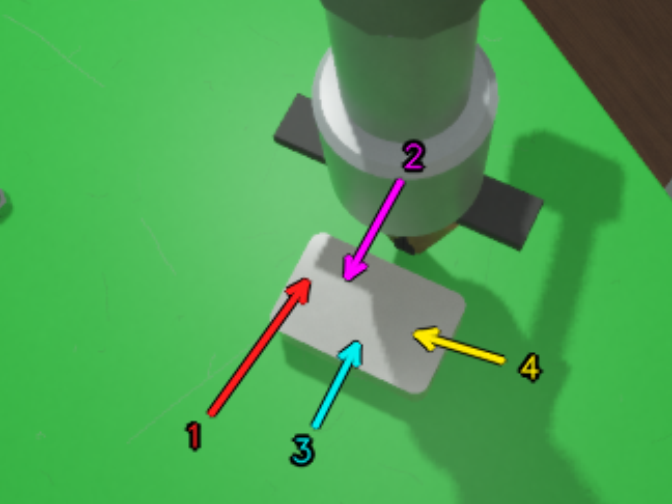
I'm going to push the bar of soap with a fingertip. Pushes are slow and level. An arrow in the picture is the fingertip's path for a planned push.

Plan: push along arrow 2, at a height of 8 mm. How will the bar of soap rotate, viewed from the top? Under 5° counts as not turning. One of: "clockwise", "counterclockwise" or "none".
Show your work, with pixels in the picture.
The push goes from (400, 182) to (348, 276).
In the picture, it goes mostly down.
The center of mass is at (369, 318).
The push's line passes left of the center of mass.
Pushing down, left of the center of mass, turns it counterclockwise.
Answer: counterclockwise
